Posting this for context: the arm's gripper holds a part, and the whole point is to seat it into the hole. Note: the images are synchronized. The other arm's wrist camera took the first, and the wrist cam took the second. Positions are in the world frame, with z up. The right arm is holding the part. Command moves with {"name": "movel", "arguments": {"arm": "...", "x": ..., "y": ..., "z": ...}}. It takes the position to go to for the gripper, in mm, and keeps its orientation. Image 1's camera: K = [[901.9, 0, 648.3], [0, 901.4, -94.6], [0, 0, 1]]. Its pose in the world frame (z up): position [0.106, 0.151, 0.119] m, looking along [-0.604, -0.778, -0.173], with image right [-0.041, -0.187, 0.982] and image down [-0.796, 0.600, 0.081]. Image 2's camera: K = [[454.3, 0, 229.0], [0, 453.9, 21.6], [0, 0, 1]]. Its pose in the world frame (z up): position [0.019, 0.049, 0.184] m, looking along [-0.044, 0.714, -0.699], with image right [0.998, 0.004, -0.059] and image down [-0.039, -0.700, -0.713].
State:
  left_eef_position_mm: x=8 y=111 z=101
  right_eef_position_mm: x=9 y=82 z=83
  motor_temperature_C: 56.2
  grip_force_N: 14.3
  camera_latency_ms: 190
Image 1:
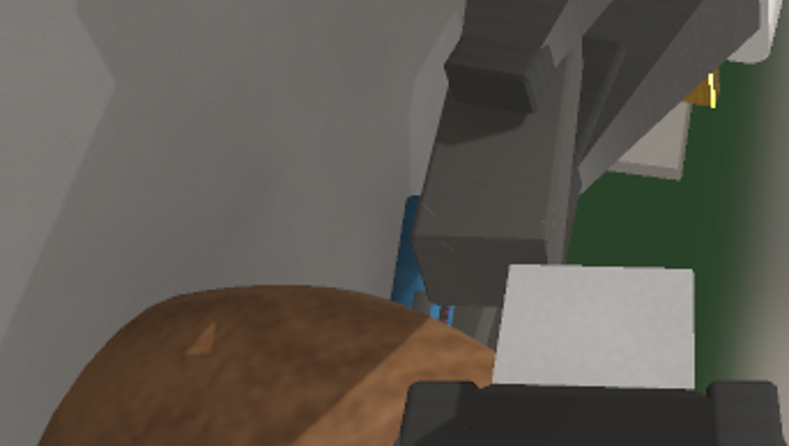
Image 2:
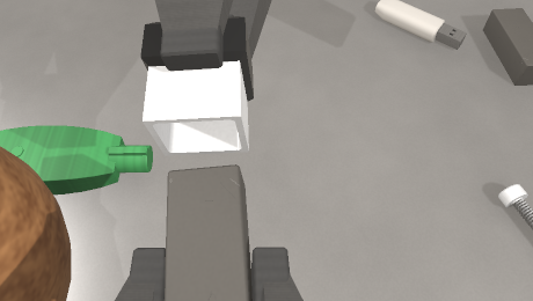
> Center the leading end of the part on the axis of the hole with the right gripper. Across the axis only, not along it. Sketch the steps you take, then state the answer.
Now at x=9 y=82 z=83
Move by x=-1 y=-2 z=14
x: 9 - 1 = 8
y: 82 - 2 = 80
z: 83 + 14 = 97
Answer: {"name": "movel", "arguments": {"arm": "right", "x": 8, "y": 80, "z": 97}}
